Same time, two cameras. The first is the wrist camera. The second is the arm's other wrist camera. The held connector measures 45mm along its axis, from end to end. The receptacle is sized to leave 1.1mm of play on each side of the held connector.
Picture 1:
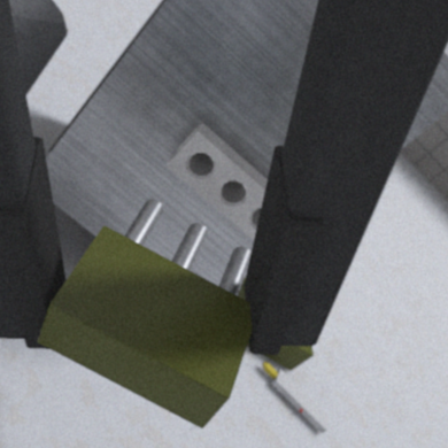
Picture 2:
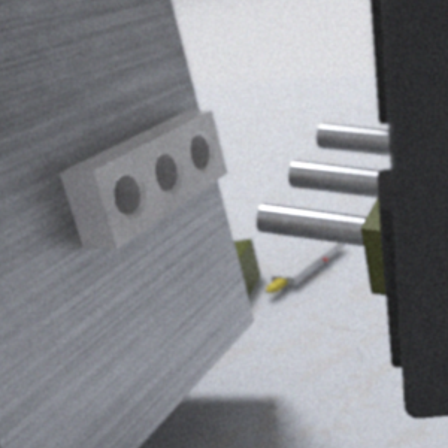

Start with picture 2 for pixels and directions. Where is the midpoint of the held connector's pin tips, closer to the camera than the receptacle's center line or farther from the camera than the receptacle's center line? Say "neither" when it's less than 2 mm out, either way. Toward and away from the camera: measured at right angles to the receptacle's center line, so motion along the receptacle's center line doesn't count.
closer

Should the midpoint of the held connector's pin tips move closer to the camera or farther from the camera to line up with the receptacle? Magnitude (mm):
farther, 6 mm

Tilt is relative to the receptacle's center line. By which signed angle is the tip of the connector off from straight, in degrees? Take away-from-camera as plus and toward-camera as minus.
-1.5°

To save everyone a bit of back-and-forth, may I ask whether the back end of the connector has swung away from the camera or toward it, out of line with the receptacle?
Away

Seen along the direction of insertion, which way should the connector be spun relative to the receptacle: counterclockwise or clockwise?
It should be spun clockwise.

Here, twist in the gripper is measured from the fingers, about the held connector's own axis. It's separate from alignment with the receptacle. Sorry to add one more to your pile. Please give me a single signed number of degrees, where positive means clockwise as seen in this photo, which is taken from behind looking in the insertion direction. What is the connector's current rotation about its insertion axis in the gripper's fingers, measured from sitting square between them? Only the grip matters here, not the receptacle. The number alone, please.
18.7

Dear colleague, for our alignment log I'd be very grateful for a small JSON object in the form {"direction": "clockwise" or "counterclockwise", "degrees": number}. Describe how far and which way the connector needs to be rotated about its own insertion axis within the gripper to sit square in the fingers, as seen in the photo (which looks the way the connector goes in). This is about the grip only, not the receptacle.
{"direction": "counterclockwise", "degrees": 18.7}

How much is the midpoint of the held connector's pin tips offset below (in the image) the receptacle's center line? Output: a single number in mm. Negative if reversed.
2

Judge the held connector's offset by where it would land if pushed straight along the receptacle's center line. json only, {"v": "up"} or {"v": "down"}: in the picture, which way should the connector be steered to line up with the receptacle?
{"v": "up"}

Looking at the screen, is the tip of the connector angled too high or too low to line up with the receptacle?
Too high

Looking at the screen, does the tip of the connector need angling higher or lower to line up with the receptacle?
Lower
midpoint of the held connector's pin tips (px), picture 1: [198, 230]
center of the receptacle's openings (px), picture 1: [233, 193]
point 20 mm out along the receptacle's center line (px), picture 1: [224, 229]
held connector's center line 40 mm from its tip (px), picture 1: [138, 352]
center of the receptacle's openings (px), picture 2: [169, 171]
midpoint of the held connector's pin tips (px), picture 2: [294, 173]
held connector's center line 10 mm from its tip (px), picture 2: [349, 180]
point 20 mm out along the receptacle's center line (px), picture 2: [265, 164]
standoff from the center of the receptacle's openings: 29 mm
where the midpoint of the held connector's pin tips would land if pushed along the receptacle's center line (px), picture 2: [148, 184]
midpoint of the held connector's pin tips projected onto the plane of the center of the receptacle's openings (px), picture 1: [214, 177]

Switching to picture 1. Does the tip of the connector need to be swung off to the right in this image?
No.

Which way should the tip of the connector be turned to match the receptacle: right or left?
Left
